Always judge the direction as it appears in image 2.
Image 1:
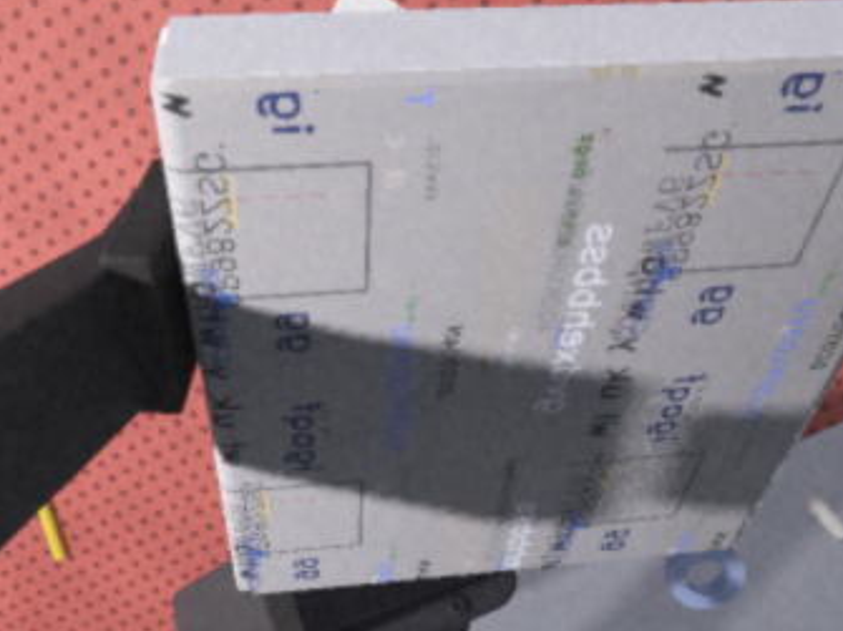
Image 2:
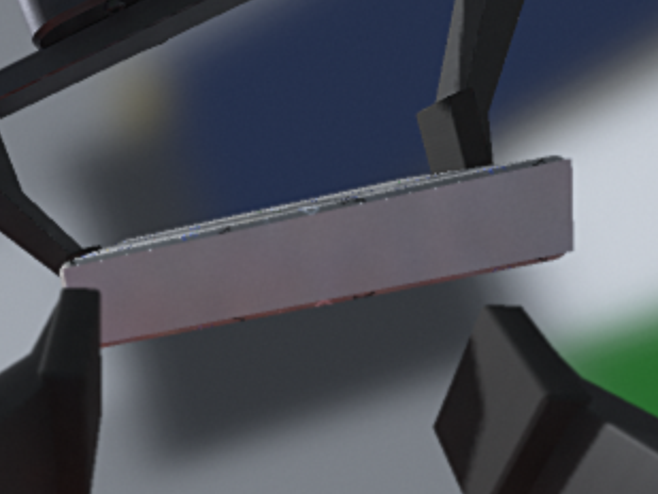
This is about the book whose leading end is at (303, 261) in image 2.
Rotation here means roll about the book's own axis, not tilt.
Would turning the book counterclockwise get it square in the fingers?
Yes
